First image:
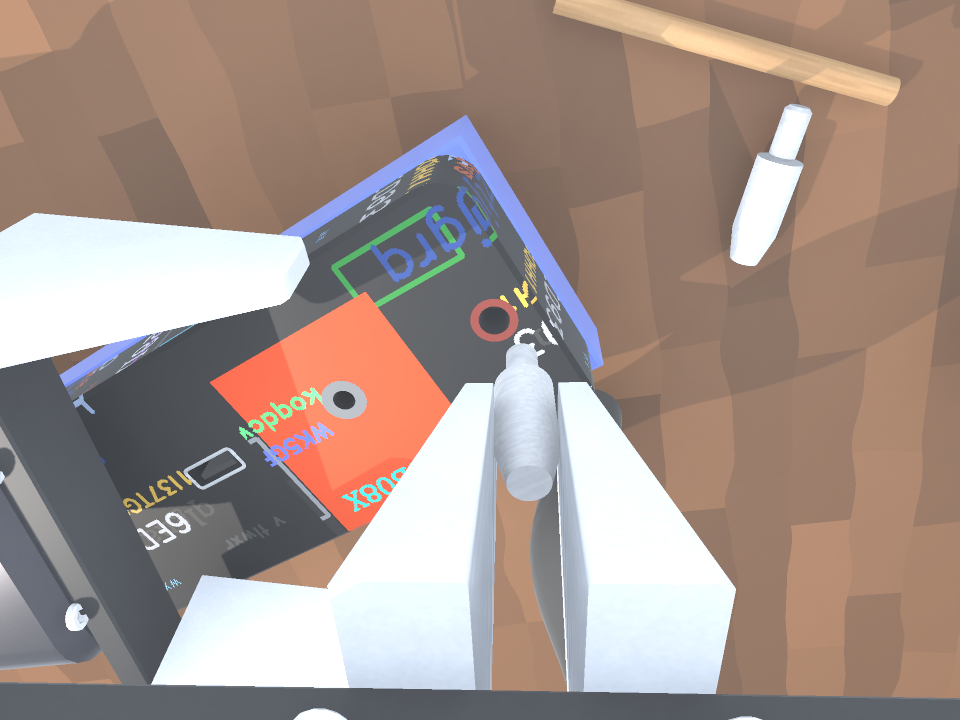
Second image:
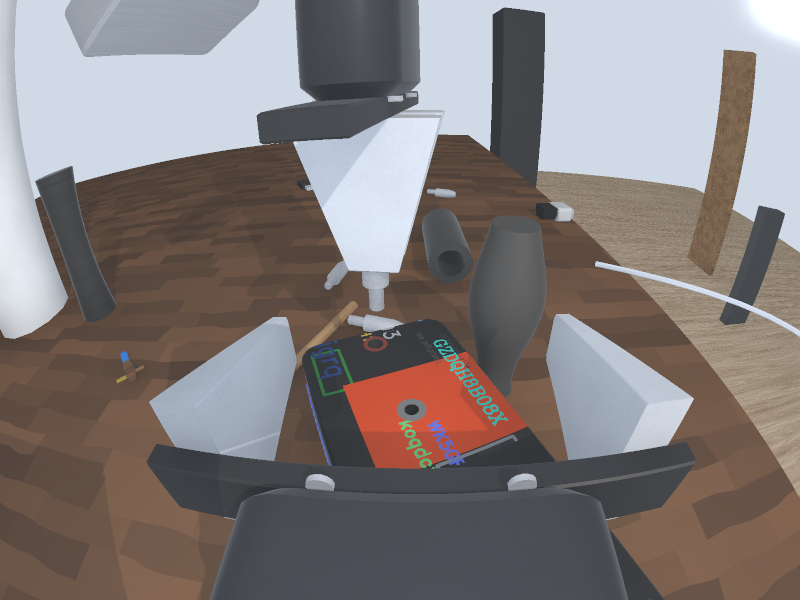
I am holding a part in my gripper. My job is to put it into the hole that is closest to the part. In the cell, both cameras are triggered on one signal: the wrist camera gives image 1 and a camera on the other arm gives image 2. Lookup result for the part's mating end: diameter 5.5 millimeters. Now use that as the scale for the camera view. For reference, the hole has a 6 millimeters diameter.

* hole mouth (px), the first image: [494, 320]
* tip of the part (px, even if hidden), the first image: [521, 354]
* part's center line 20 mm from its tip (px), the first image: [525, 421]
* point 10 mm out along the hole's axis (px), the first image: [492, 346]
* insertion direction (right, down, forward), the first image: [0.05, -0.51, 0.86]
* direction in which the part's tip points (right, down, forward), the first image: [0.02, -0.51, 0.86]
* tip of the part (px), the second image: [377, 309]
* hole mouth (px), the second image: [375, 343]
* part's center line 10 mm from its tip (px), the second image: [375, 285]
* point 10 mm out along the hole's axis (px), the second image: [373, 322]
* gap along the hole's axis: 13 mm
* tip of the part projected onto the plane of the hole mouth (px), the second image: [378, 335]
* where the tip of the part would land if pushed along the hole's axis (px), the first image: [521, 321]
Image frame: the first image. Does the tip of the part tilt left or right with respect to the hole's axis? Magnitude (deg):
2 degrees left
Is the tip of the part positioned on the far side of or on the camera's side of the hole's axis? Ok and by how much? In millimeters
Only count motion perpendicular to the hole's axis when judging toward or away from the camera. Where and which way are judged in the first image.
0 mm
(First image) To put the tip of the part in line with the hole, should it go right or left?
left
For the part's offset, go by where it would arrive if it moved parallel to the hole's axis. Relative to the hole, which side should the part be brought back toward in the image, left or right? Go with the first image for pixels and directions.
Left
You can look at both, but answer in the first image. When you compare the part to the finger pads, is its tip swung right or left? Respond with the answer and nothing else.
left
